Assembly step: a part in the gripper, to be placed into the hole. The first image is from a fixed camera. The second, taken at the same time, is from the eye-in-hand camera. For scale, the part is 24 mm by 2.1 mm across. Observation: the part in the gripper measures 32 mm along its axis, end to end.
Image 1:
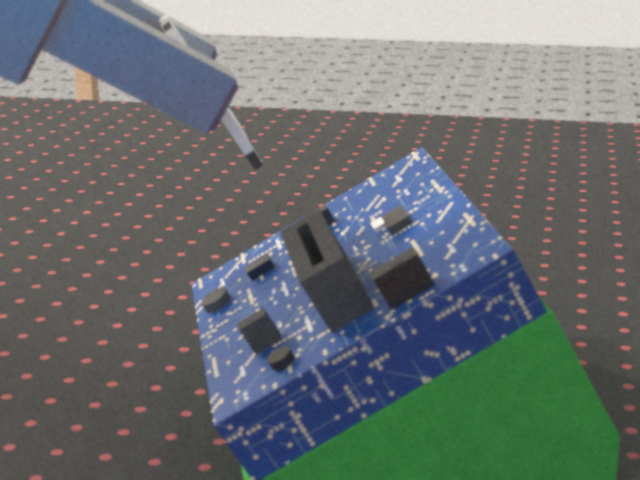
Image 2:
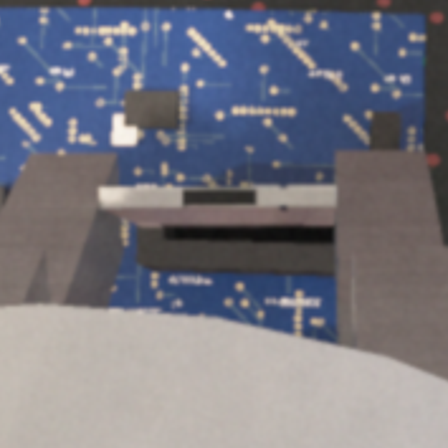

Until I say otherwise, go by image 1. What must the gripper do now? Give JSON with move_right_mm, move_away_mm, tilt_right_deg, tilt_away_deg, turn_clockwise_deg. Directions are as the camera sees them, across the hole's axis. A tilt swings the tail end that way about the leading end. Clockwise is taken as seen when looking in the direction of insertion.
{"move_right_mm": 0.4, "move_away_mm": 0.1, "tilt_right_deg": 2, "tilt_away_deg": 1, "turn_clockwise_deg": 2}
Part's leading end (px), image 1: (251, 152)
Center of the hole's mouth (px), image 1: (309, 243)
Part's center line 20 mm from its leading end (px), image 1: (199, 75)
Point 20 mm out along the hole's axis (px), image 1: (264, 169)
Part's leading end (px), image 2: (237, 217)
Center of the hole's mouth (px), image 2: (249, 231)
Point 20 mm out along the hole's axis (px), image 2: (239, 218)
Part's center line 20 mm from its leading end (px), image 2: (225, 205)
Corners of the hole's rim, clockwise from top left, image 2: (163, 219), (337, 224), (336, 244), (163, 239)
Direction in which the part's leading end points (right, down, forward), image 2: [0.01, 0.05, 1.00]
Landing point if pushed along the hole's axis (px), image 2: (250, 234)
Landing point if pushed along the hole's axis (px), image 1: (308, 244)
